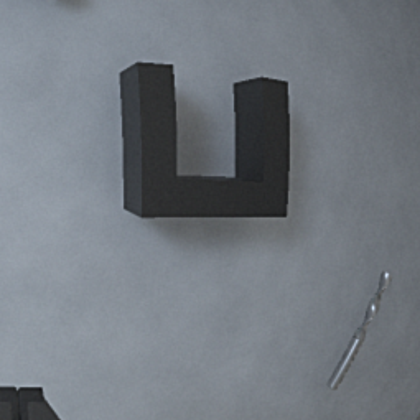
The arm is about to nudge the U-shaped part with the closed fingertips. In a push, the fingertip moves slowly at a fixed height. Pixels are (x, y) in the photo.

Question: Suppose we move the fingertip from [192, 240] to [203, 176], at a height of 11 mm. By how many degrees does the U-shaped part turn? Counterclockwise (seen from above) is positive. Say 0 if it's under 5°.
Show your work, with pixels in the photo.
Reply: In the photo, it goes mostly up.
The center of mass is at [209, 157]. Projected to the push's height, it's at [205, 156].
The push's line passes through the center of mass.
Pushing up, through the center of mass, slides it with almost no turn.
Answer: 0
